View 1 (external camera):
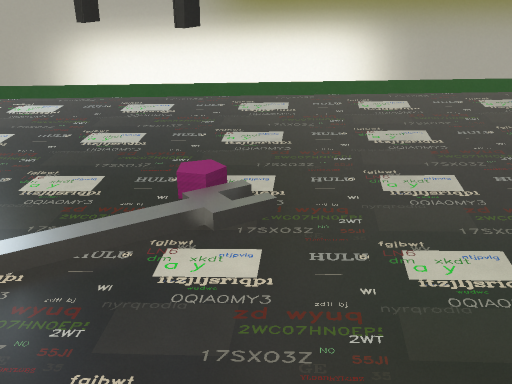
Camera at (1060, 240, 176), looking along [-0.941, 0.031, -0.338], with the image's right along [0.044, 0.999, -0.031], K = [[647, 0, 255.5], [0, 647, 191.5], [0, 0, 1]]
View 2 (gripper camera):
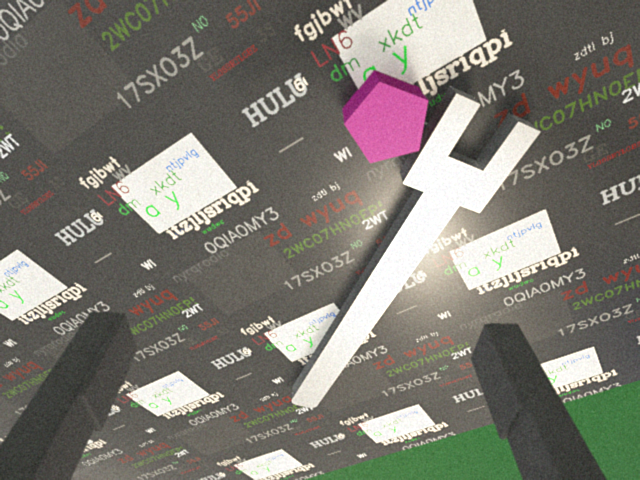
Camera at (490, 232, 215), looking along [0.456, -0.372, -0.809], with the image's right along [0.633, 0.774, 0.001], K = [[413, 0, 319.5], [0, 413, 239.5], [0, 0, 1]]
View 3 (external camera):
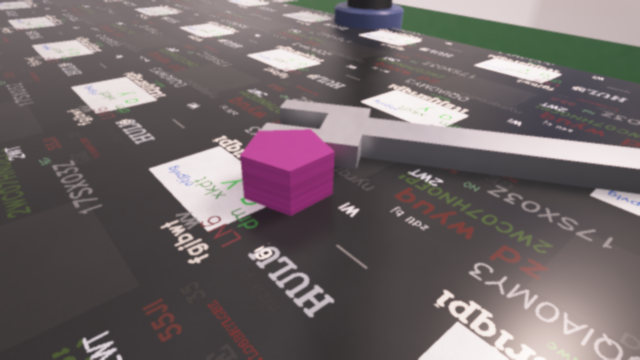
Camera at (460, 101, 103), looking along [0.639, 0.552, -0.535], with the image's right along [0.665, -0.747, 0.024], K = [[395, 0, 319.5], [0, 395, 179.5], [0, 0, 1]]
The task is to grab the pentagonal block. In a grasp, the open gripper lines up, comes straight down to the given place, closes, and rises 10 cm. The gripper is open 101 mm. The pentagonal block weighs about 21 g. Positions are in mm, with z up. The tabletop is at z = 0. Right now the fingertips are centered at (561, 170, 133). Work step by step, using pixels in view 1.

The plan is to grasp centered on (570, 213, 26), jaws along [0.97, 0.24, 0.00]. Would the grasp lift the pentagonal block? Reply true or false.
Open fingertips: (188, 146) and (214, 182)
Their height above the table: 26 mm
Way in: clear.
Between the pads: nothing. They close 4 mm short of it.
Answer: false
